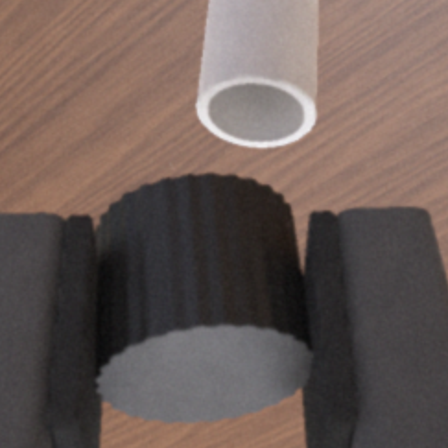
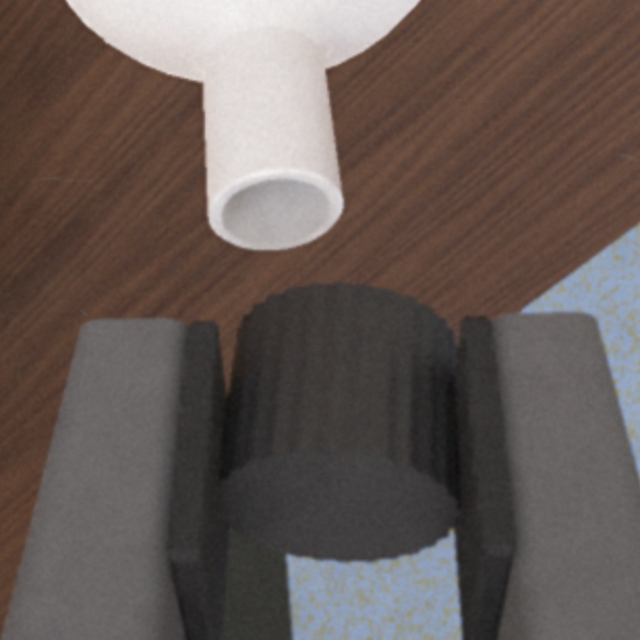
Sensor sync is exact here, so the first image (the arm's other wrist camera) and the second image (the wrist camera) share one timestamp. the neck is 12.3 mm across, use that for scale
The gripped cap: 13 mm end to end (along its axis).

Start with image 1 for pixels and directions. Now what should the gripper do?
Swing the gripped cap's rear end 10 deg left, pivoting on its leading end. Shift the gripped cap 4.9 mm right. Then guide it straight on.
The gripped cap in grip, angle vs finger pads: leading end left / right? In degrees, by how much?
left, 4 deg
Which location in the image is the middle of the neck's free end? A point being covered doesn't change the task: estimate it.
(256, 113)
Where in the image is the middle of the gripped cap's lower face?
(194, 227)
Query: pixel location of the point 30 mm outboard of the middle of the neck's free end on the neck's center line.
(234, 429)
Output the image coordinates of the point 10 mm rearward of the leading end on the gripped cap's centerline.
(203, 337)
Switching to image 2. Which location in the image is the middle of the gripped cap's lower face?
(347, 344)
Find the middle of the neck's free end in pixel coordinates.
(276, 212)
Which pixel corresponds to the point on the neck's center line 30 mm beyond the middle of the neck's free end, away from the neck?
(306, 566)
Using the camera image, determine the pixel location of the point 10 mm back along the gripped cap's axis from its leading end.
(339, 465)
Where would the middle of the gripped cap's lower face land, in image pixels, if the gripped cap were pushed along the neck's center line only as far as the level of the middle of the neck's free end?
(330, 210)
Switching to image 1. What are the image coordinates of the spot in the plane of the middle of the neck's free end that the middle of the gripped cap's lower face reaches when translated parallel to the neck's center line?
(208, 107)
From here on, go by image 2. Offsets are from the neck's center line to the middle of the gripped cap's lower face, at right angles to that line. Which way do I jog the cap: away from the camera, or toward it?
toward
